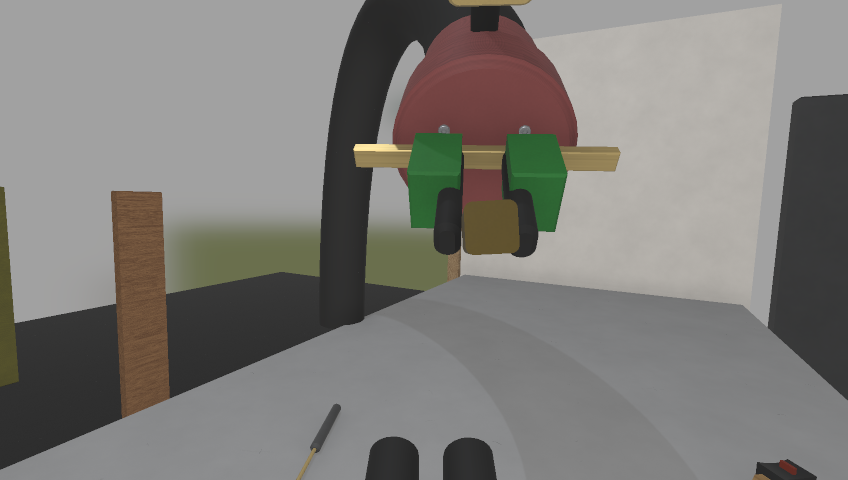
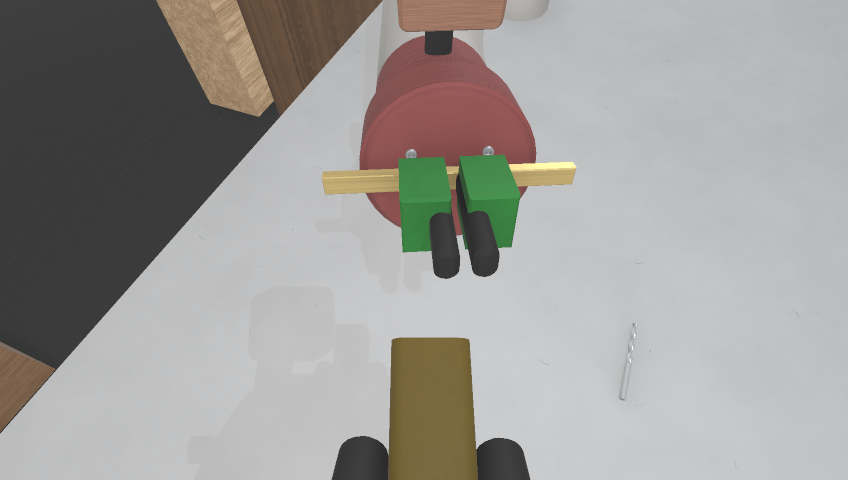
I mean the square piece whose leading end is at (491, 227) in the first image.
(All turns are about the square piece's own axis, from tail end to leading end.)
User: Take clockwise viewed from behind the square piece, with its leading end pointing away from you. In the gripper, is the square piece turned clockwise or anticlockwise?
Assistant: clockwise
